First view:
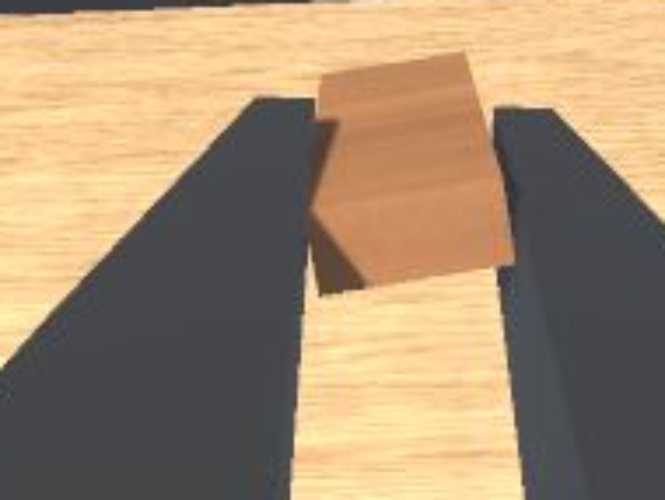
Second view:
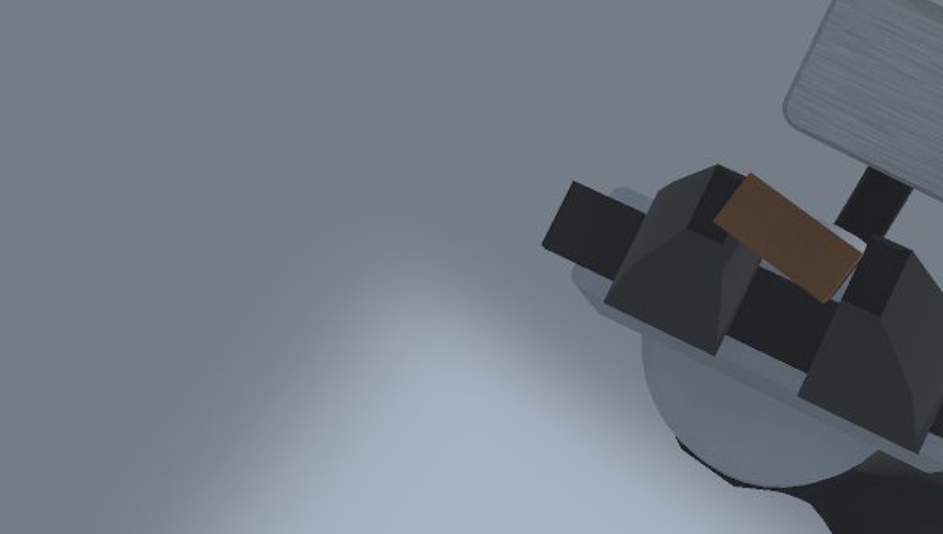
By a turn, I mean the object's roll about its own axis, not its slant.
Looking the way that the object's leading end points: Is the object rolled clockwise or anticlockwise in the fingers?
anticlockwise
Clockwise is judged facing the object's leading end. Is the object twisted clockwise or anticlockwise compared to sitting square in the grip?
clockwise
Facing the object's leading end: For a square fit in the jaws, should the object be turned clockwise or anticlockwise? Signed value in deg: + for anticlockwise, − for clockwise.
12
